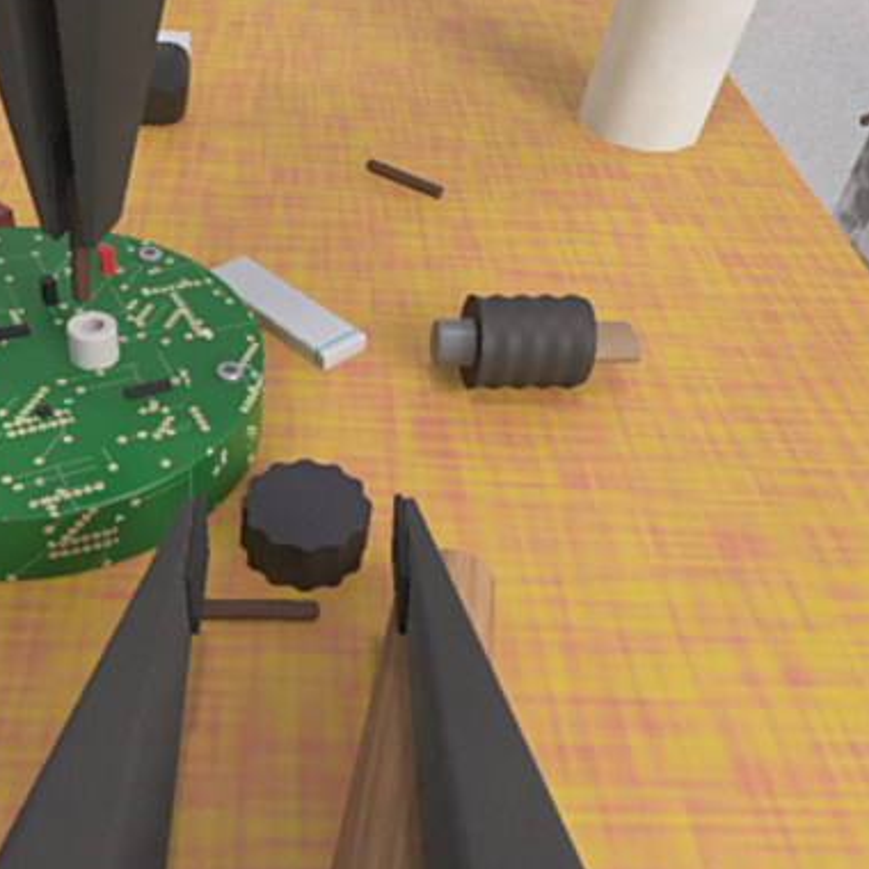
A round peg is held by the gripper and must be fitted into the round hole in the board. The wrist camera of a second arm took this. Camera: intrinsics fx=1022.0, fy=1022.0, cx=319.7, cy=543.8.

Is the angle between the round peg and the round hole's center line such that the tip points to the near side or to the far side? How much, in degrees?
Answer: far side, 3.5 deg
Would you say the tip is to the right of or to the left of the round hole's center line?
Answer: left
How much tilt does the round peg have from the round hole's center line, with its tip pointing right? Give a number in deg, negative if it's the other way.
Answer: -3.2
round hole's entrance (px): (91, 324)
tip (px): (82, 301)
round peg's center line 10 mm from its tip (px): (80, 263)
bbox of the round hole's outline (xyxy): [79, 317, 103, 331]
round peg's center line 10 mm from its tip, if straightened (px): (77, 262)
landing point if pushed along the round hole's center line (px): (84, 326)
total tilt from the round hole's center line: 4.8 deg
